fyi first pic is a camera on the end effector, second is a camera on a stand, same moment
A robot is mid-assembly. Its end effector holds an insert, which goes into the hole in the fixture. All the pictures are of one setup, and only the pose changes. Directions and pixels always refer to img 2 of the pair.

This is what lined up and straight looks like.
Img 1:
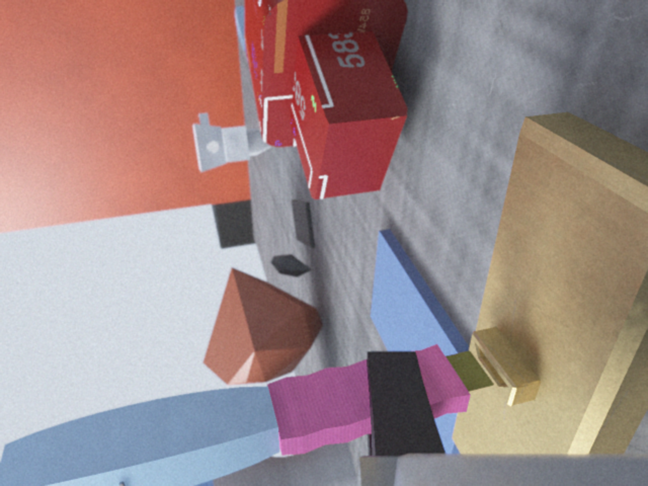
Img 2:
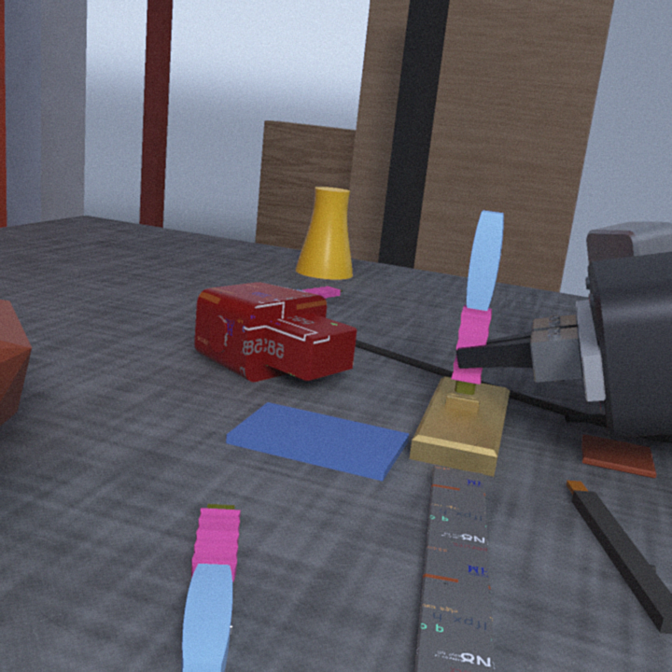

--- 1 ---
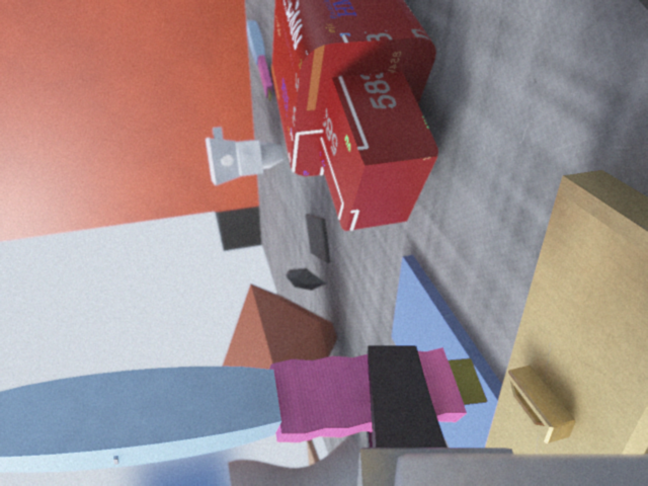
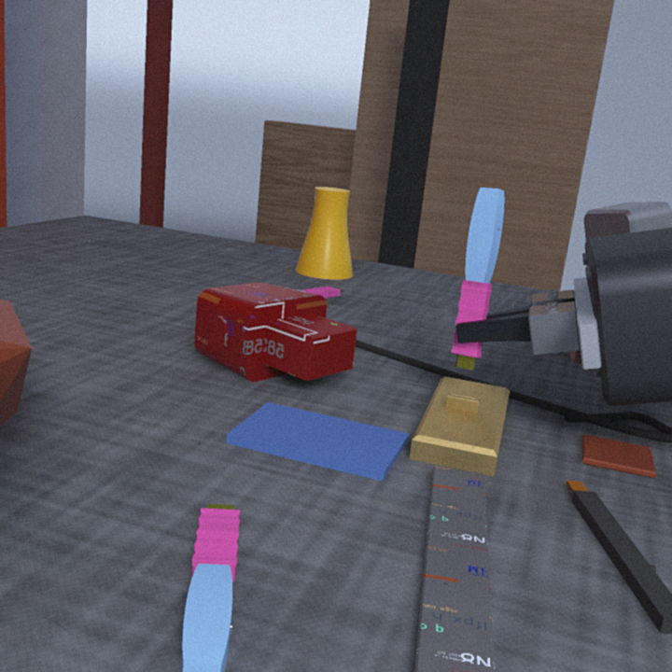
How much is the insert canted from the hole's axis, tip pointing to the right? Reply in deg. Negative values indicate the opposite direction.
0.0
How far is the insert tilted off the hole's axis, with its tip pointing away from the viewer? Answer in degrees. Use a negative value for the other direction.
-9.6
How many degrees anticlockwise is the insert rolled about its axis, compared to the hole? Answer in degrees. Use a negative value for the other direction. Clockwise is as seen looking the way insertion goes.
-19.9
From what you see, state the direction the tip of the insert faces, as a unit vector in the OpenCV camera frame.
[-0.14, 0.98, 0.12]

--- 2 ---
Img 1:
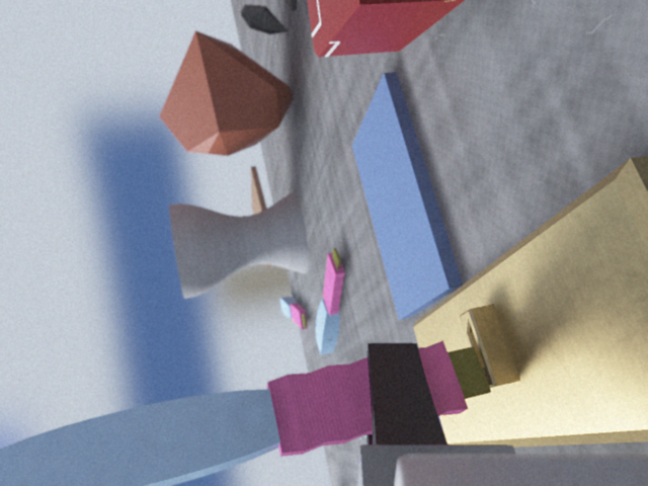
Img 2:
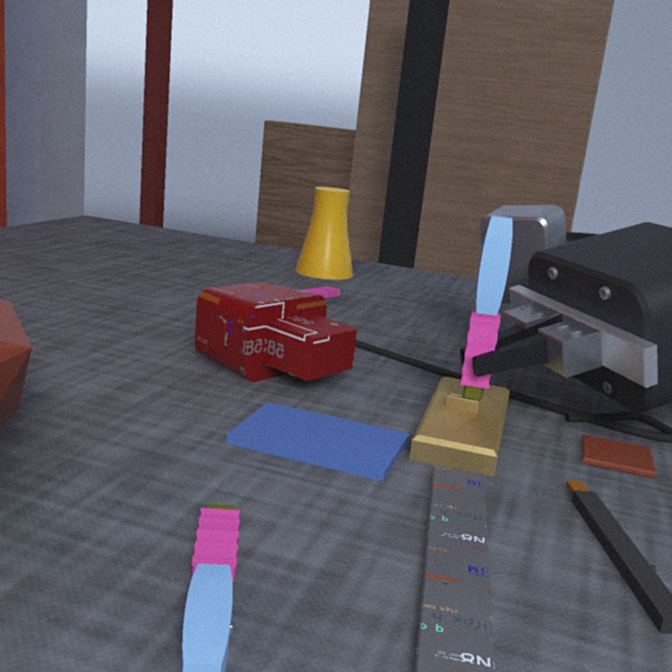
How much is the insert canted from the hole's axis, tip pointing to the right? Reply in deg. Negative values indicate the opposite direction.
0.0
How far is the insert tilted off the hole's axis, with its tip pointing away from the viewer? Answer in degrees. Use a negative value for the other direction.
0.0
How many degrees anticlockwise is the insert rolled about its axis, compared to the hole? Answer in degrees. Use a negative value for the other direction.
+7.2
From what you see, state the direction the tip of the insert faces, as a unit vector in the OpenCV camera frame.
[-0.10, 0.96, 0.28]
